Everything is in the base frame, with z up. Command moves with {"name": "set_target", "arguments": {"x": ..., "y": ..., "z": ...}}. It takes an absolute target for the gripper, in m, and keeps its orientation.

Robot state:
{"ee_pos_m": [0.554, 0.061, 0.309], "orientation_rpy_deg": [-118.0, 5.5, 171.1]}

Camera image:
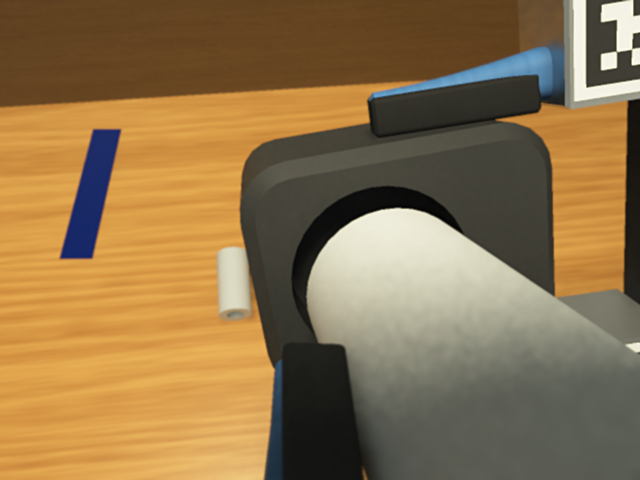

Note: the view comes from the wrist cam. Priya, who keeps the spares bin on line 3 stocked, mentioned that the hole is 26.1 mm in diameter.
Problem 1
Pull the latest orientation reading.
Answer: [-118.0, 5.5, 171.1]
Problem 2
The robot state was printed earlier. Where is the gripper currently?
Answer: [0.554, 0.061, 0.309]
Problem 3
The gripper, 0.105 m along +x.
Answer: {"name": "set_target", "arguments": {"x": 0.659, "y": 0.061, "z": 0.309}}
